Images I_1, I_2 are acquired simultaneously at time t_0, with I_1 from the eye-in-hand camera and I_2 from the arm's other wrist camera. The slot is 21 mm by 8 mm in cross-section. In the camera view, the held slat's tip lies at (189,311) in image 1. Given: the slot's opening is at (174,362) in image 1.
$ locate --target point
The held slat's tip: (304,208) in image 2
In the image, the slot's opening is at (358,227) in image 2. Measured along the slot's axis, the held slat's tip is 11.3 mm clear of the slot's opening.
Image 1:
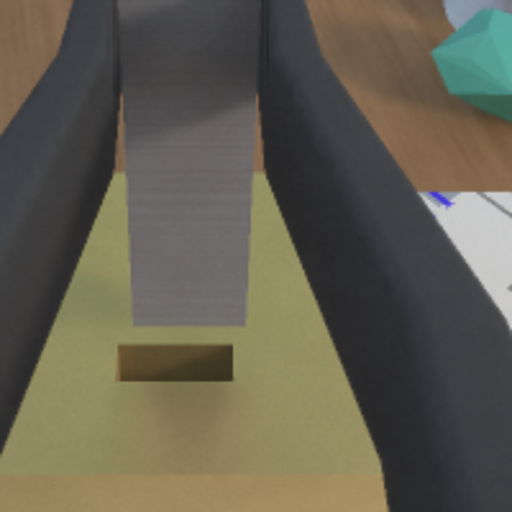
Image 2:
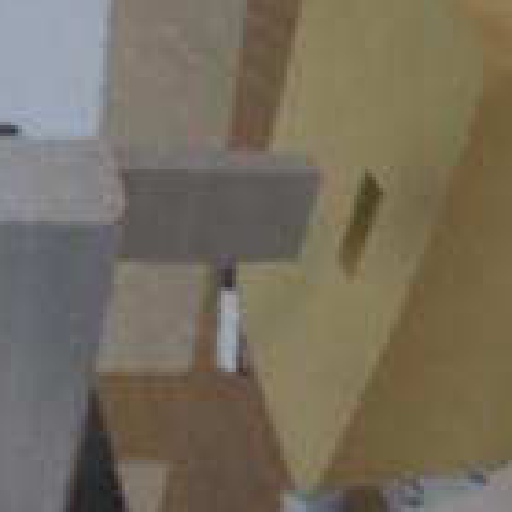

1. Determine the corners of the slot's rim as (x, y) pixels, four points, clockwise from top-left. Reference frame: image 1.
(117,343), (232,343), (233,381), (115,381)
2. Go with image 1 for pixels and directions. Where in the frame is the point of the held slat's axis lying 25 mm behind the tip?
(189,210)
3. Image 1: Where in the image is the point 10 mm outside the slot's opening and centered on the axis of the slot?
(174,326)
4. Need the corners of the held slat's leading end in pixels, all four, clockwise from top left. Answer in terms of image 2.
(311,152), (324,173), (296,262), (286,240)
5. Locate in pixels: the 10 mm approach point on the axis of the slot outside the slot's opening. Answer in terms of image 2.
(310,227)
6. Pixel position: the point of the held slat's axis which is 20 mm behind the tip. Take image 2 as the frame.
(201,207)
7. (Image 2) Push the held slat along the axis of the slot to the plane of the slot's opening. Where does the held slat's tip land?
(358,208)
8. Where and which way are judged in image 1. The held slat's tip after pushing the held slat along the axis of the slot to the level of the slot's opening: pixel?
(189,352)
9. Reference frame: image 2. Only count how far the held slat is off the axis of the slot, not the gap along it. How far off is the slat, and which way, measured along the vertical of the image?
3.4 mm toward the top
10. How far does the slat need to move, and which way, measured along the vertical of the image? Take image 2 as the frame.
3.4 mm toward the bottom
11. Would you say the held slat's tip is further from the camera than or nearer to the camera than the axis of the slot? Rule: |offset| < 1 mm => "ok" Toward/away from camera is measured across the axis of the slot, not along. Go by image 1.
further
